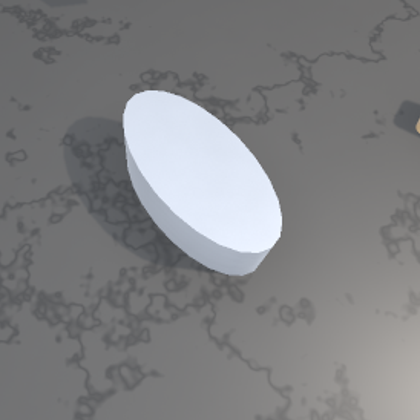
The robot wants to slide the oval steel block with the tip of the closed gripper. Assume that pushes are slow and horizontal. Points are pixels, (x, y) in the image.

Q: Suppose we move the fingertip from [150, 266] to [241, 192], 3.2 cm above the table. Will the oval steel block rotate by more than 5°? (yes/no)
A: yes
